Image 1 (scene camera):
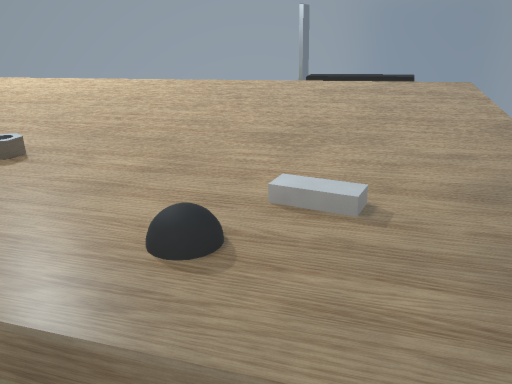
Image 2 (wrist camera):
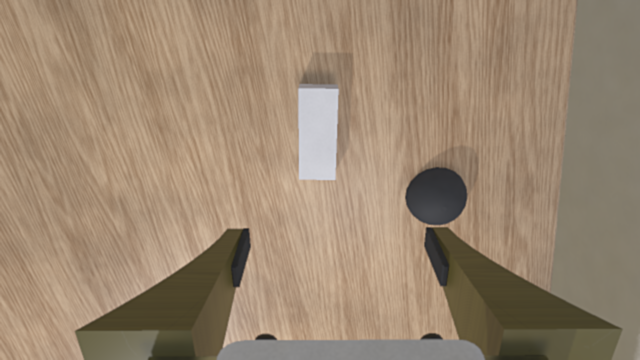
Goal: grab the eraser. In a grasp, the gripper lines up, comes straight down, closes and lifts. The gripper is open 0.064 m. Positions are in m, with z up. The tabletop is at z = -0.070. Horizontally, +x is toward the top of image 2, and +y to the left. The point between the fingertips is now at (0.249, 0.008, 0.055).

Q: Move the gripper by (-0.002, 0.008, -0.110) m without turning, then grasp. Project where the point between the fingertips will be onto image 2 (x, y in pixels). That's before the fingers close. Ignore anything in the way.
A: (317, 144)

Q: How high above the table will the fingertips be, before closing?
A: 0.015 m

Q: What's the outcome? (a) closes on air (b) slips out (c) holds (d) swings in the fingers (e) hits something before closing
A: a

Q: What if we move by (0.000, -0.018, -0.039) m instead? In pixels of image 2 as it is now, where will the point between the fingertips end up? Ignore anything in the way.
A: (374, 191)

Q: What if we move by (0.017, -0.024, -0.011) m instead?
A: (400, 181)
